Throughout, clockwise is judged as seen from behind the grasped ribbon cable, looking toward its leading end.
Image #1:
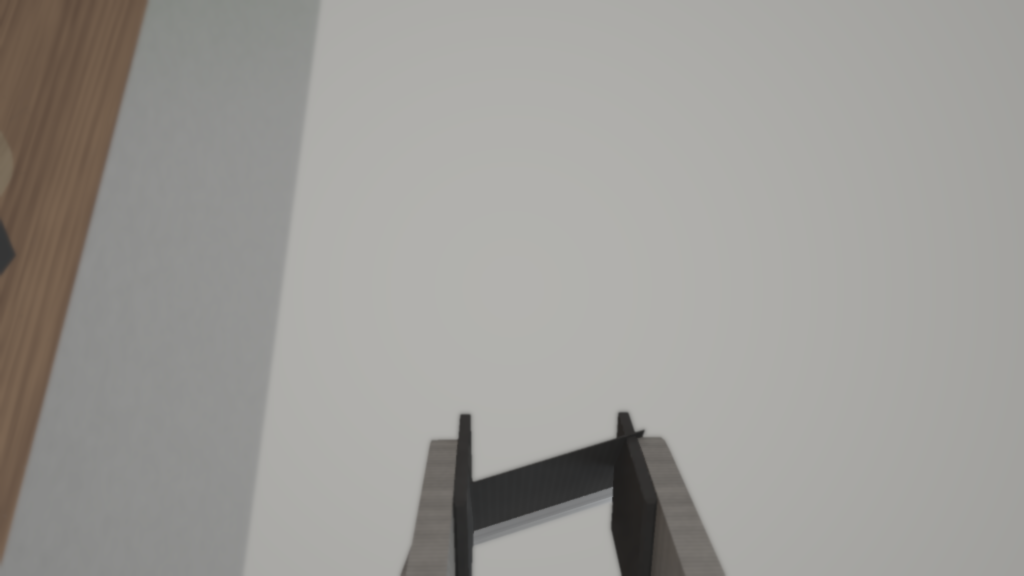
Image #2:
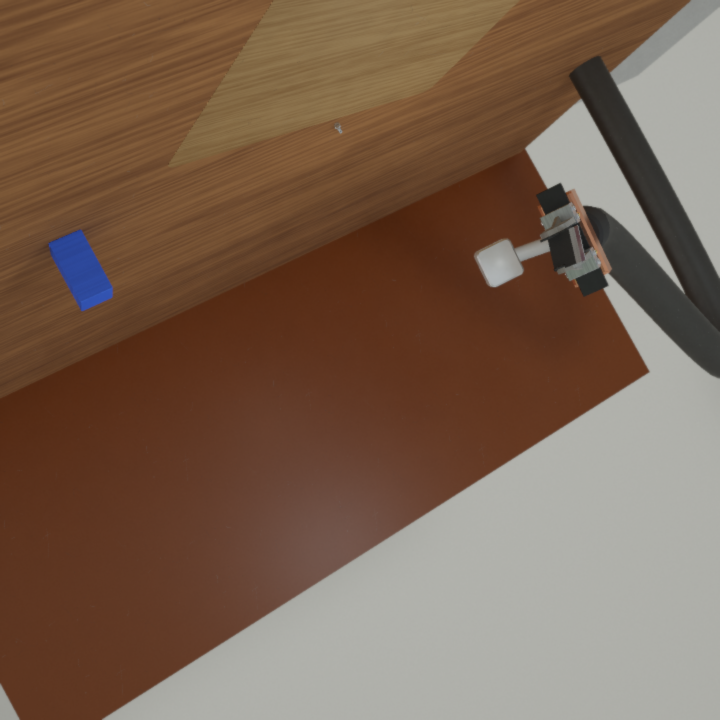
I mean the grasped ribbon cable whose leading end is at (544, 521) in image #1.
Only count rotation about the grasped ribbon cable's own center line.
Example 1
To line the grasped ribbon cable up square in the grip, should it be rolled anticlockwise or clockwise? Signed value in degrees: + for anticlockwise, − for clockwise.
-17
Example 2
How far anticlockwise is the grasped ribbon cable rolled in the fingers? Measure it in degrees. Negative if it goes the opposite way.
17
